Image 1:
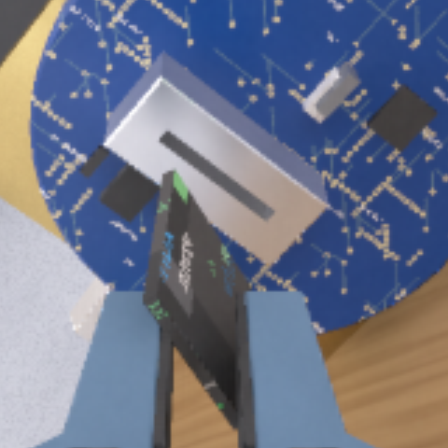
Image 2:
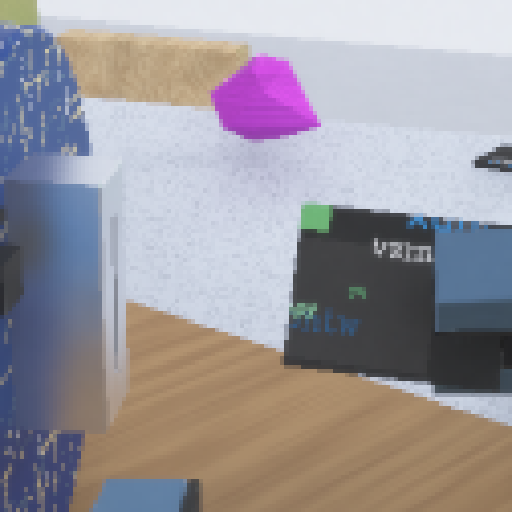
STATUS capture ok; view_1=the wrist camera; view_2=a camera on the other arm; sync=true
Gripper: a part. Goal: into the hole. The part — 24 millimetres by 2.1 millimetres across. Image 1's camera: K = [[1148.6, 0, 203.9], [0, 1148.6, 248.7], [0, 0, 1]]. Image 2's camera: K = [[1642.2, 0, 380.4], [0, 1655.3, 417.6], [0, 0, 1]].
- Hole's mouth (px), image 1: (217, 176)
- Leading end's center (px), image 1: (208, 231)
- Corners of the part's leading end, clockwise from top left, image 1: (162, 173), (175, 167), (251, 286), (239, 291)
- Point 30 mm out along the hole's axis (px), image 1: (220, 259)
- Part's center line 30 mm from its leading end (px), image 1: (197, 356)
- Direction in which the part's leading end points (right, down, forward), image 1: [0.05, -0.55, 0.83]
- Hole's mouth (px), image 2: (115, 296)
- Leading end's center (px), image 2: (293, 284)
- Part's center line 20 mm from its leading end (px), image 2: (426, 300)
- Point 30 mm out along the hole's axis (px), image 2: (316, 308)
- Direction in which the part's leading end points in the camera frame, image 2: [-0.98, -0.13, 0.13]
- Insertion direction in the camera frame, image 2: [-1.00, -0.06, 0.04]
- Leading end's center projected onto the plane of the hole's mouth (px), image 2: (116, 273)
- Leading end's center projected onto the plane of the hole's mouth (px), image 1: (207, 161)
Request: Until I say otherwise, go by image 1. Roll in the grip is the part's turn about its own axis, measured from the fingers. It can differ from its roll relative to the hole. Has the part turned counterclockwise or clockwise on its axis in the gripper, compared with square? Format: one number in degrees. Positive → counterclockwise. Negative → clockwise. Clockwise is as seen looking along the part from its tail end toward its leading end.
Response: +29
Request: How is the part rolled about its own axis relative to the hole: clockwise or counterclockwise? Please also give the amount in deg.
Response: Clockwise, 22°
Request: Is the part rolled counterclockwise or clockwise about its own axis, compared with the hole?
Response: Clockwise
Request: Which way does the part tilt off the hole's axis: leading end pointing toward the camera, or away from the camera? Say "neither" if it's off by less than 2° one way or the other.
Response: Toward
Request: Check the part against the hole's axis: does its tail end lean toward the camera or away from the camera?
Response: Away
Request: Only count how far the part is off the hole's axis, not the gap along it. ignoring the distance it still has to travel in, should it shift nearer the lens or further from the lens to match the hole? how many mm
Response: further from the lens, 2.9 mm
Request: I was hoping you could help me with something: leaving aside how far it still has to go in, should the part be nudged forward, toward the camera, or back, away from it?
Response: back
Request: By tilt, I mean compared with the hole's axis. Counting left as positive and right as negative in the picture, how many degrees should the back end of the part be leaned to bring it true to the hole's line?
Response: -3°
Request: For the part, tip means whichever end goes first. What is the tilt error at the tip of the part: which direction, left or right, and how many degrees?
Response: Right, 3°
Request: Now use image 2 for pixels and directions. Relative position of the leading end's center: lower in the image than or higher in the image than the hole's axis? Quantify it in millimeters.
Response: Higher, 3.4 mm
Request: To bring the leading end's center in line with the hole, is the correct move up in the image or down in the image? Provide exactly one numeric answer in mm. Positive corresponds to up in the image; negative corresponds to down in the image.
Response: -3.4
